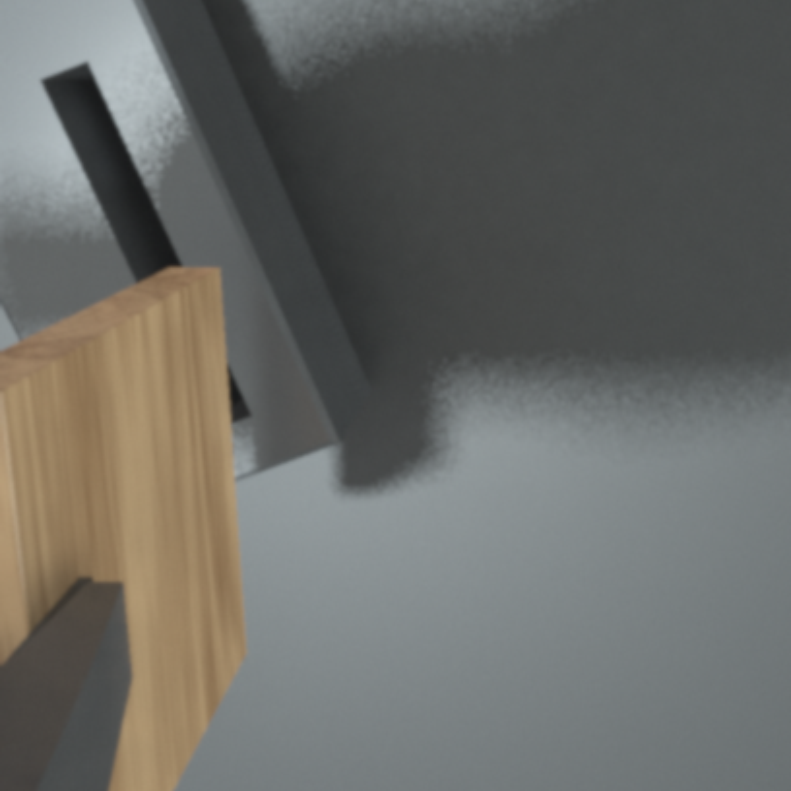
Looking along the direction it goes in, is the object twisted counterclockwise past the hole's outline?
No.
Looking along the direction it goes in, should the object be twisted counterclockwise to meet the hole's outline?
Yes.
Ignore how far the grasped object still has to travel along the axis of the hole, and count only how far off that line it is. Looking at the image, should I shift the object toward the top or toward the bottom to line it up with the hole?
Shift it toward the top of the image.
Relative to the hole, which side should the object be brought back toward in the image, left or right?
Left
